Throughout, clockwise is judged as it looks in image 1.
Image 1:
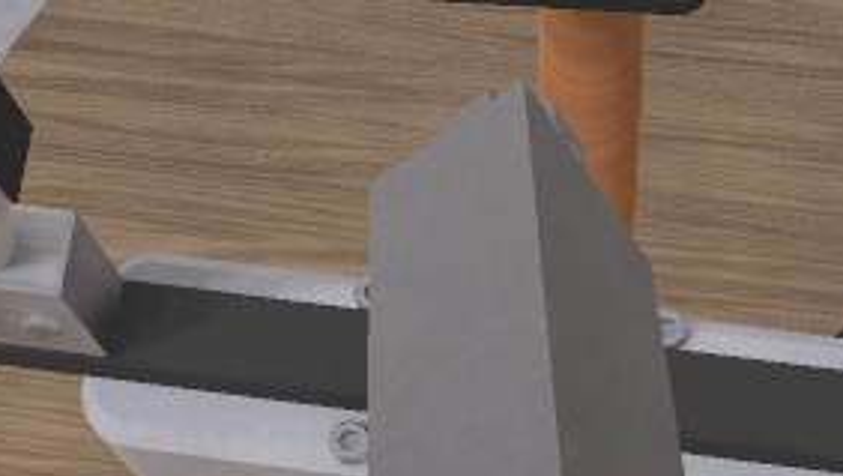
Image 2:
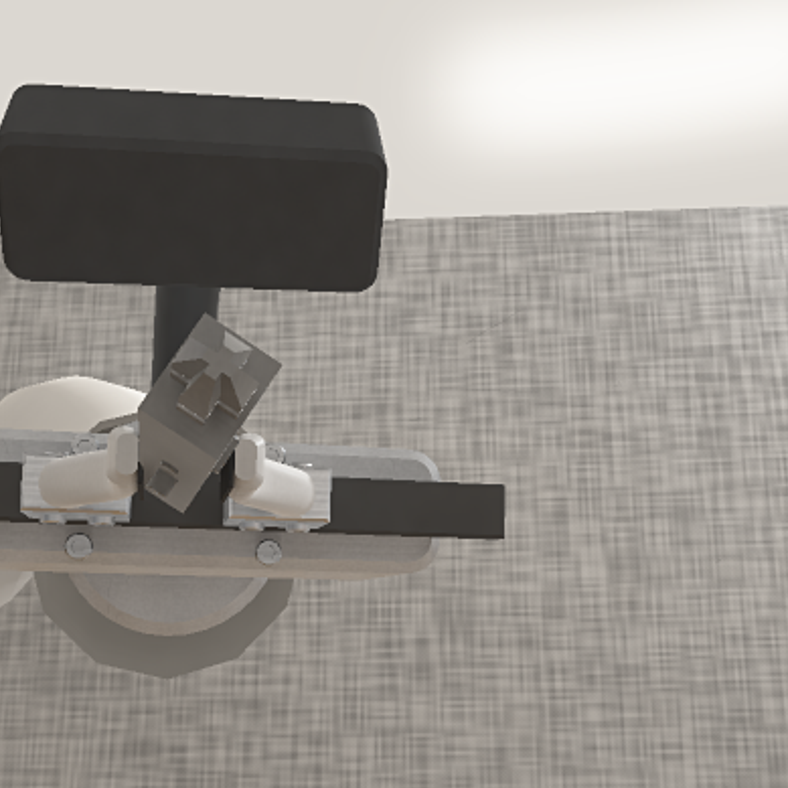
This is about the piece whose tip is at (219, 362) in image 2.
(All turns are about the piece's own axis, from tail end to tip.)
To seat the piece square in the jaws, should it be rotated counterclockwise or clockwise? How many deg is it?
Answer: clockwise, 31 deg
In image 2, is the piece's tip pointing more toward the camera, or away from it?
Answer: toward
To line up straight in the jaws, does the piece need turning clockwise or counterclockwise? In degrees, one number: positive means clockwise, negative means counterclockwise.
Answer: 31
